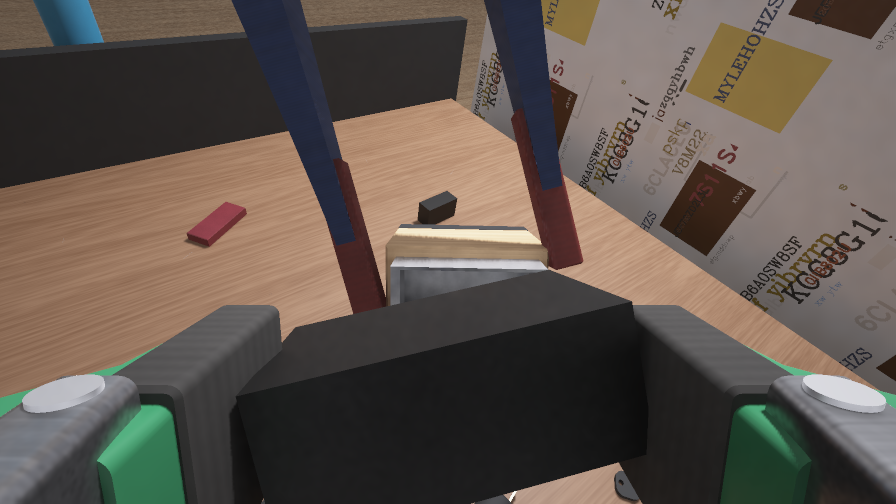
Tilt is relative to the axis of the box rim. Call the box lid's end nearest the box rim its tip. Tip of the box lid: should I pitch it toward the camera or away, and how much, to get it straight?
Toward, 6°
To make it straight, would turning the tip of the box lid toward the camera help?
Yes
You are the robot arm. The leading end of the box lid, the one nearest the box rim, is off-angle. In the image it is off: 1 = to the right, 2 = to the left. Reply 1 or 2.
2
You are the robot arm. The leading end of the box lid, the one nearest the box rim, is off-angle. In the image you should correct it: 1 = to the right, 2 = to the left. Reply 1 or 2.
1
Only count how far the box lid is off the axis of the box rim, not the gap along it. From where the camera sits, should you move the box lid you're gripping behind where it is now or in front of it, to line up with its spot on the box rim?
Behind
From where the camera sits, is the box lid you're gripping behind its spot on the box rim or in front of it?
In front
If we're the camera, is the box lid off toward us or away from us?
toward us
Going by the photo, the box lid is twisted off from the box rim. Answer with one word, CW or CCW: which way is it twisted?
CCW
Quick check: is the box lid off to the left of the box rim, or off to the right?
It's off to the left.
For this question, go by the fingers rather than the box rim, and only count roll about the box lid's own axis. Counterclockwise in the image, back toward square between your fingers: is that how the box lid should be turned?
No
